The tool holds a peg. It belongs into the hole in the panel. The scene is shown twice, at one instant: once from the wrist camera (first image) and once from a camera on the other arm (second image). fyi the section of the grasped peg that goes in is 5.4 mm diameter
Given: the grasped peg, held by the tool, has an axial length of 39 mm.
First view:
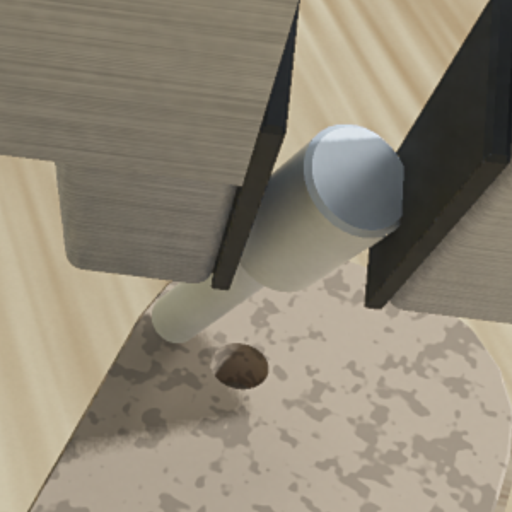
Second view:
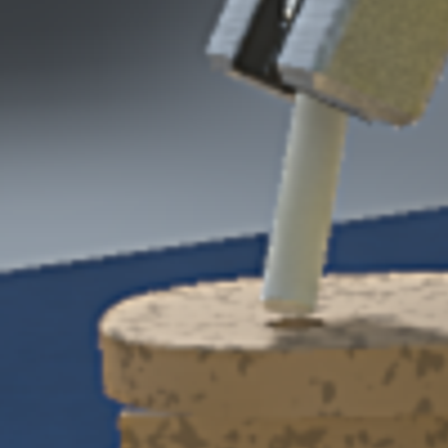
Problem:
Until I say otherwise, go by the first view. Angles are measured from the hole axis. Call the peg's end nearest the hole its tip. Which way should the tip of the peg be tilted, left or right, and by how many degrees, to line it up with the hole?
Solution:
Right, 21 degrees
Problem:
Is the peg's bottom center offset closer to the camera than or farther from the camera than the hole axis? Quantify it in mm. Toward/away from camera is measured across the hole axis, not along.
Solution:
farther, 2.3 mm
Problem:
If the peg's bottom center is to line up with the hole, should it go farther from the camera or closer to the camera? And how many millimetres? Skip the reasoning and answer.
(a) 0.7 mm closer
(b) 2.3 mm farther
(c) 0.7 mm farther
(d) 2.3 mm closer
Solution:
d
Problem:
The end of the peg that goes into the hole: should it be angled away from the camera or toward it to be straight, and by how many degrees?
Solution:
Toward the camera, 18°
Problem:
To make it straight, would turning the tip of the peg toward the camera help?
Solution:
Yes
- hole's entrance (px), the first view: (239, 366)
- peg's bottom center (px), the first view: (173, 319)
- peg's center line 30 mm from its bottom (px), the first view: (307, 218)
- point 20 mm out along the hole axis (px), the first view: (267, 238)
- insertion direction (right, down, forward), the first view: [-0.10, 0.67, 0.73]
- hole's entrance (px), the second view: (296, 323)
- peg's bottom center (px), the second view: (287, 310)
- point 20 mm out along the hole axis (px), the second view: (286, 125)
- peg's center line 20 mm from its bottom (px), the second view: (320, 117)
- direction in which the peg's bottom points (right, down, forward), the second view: [-0.21, 0.94, -0.28]
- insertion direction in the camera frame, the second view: [0.06, 0.99, 0.10]
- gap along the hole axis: 2.8 mm
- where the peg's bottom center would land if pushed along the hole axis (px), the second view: (288, 338)
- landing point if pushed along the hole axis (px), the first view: (171, 336)
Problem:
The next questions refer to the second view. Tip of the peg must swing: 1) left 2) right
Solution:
2
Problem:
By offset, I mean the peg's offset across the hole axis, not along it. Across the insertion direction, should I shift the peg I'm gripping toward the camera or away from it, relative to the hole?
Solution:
I should shift it away from the camera.
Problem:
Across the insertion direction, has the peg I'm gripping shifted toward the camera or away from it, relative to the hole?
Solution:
It has shifted toward the camera.
